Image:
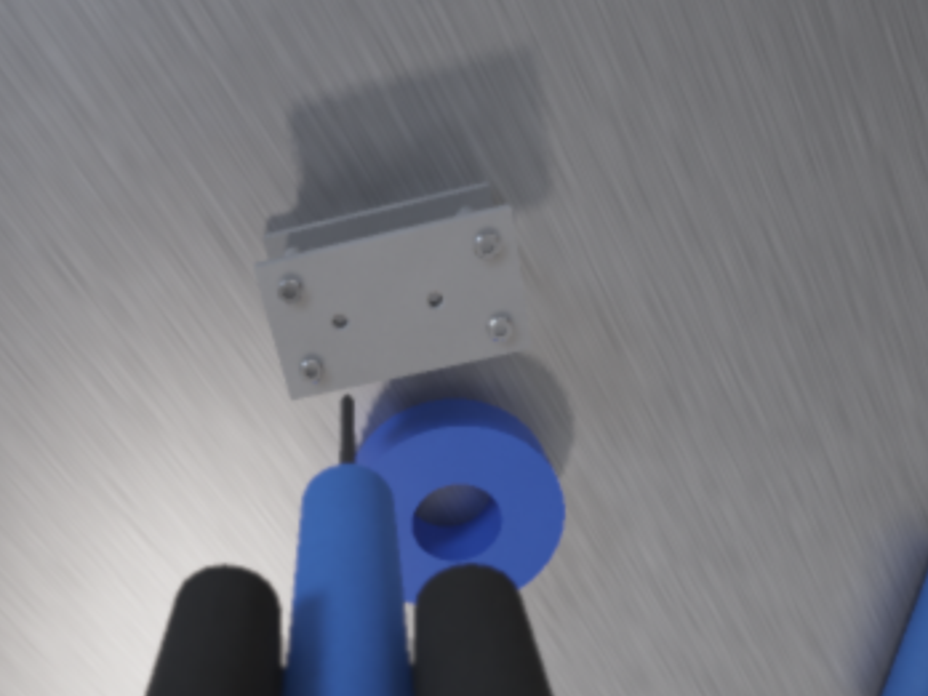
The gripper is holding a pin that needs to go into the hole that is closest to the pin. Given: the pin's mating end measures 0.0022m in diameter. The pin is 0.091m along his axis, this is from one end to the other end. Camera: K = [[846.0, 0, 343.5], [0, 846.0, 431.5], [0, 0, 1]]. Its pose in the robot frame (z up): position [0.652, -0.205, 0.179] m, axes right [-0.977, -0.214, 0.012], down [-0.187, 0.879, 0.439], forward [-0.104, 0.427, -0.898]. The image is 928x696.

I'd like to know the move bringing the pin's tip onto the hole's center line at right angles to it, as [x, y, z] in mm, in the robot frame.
[0.9, -0.7, 0.0]
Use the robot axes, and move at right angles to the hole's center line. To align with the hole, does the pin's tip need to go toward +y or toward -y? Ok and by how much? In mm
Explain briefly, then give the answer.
Move to the right ≈ -0.7 mm, along [-0.97, -0.24, 0.00]
Move away from the viewer ≈ -0.9 mm, along [-0.24, 0.97, 0.00]
y: -0.7 × -0.24 + -0.9 × 0.97 = -0.7 mm
Answer: -y, 0.7 mm
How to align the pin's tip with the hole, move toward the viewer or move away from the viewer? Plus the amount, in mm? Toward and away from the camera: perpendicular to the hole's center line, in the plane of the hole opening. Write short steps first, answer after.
Leading end at (347, 394), hole at (340, 322)
Gap along the axis ≈ 32.0 mm
Pushed straight in, it lands at (344, 326)
Its miss has a component of 4.4 px away from the viewer
Scale that way ≈ 5.07 px/mm
Offset = 4.4 / 5.07 = 0.9 mm
Answer: Toward, 0.9 mm
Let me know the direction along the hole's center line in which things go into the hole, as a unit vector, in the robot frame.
[0.00, 0.00, -1.00]
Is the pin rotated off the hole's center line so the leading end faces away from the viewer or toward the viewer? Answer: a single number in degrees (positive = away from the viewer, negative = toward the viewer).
+2
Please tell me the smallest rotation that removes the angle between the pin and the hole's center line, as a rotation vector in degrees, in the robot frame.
[-1, -1, 0]
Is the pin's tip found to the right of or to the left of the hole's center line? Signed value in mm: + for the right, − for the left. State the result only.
+0.7
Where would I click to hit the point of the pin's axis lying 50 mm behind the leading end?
(347, 579)
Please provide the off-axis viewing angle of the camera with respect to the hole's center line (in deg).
19°
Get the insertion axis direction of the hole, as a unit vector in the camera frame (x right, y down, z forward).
[-0.01, -0.44, 0.90]
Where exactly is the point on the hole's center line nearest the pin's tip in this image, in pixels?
(342, 389)
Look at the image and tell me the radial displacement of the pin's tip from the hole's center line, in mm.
1.1 mm
